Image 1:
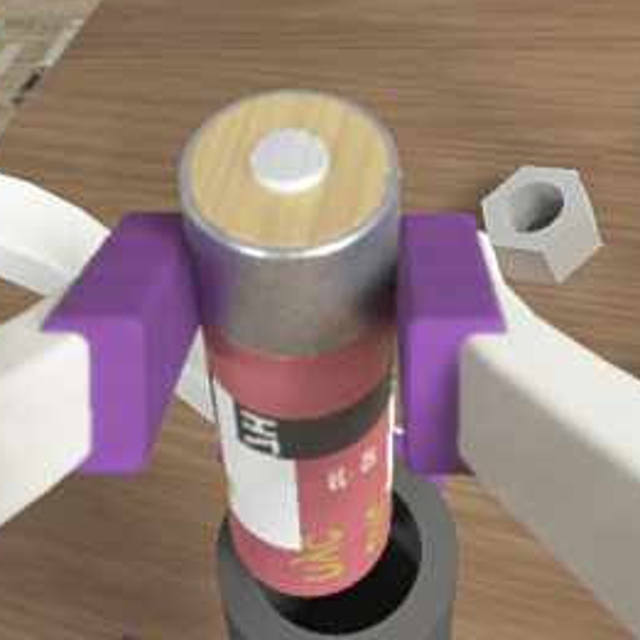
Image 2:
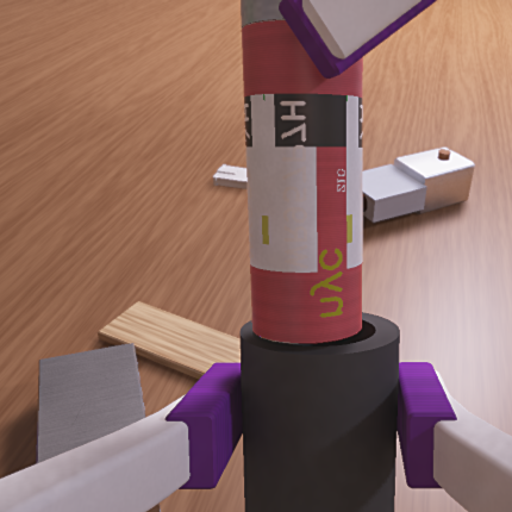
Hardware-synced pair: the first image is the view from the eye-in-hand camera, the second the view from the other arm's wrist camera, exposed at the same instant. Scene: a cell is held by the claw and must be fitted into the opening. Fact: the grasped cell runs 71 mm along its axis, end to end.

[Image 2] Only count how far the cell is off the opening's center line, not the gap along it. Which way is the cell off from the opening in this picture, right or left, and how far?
Left, 2.6 mm
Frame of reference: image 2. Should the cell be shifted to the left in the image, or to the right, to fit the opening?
It should be shifted to the right.
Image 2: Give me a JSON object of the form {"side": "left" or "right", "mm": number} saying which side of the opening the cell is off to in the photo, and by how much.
{"side": "left", "mm": 2.6}
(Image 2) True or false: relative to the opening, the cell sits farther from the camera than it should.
False
